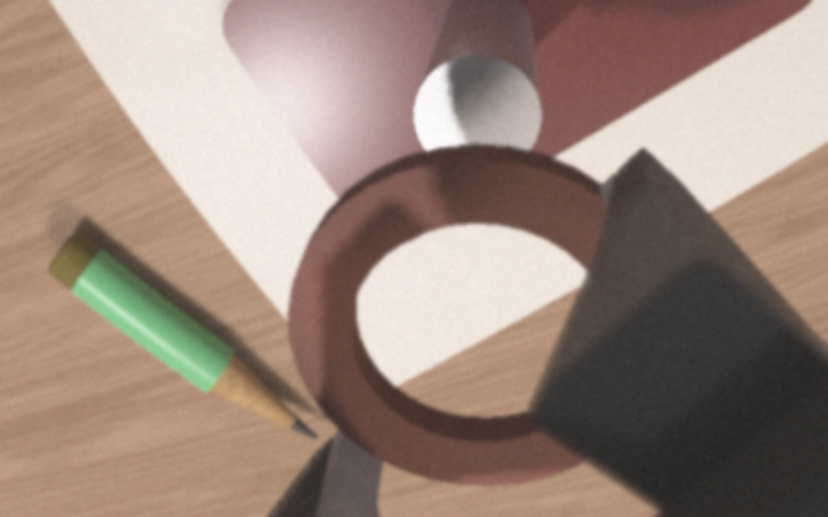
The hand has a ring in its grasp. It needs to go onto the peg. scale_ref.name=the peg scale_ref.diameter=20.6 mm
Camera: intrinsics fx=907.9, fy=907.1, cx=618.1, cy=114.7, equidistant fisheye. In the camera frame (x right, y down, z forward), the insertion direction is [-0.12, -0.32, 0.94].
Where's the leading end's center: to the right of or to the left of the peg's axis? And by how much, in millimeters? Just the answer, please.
2 mm right
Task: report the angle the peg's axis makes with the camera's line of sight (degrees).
18.8
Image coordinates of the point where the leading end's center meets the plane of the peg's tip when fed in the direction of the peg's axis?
x=486, y=179
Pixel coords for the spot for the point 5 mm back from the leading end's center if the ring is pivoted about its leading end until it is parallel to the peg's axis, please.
x=480, y=340
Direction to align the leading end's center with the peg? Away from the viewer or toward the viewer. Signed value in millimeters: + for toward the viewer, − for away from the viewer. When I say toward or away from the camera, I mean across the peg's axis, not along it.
11
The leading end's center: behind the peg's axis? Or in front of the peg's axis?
behind
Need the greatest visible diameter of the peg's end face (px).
126
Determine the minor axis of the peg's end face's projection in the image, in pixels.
119
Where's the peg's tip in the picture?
x=477, y=116
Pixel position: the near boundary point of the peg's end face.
x=482, y=55
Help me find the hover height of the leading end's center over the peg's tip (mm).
44
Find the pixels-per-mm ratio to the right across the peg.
6.2
